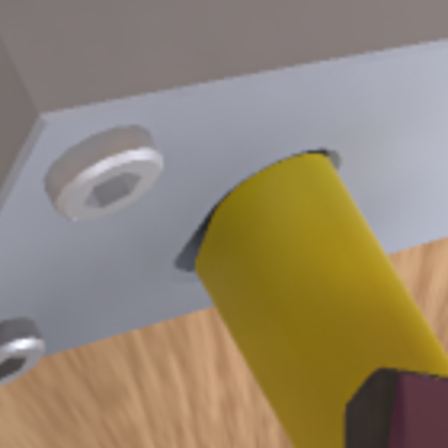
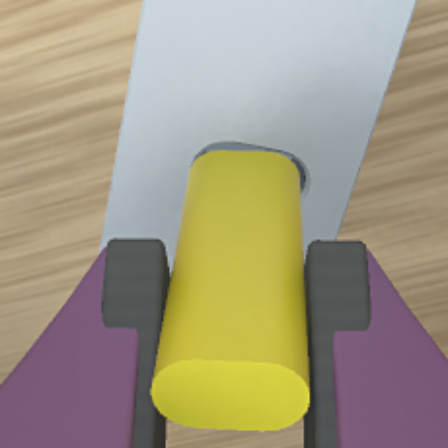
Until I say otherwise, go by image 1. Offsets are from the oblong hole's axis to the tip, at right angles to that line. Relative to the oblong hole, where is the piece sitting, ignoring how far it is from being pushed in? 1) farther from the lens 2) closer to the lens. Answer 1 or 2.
2

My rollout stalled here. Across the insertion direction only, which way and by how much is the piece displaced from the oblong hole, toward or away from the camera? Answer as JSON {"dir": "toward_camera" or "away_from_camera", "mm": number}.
{"dir": "toward_camera", "mm": 1}

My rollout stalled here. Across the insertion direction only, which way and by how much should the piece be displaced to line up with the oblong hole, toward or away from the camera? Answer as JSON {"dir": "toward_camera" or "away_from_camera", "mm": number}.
{"dir": "away_from_camera", "mm": 1}

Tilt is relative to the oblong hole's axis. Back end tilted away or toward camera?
toward

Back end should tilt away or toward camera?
away

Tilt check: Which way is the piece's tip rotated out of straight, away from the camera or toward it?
The tip is rotated 2° away from the camera.

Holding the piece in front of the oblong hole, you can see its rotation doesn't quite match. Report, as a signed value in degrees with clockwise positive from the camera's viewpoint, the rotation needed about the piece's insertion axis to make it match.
+12 degrees

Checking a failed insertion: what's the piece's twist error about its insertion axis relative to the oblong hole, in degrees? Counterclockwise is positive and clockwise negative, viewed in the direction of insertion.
12°
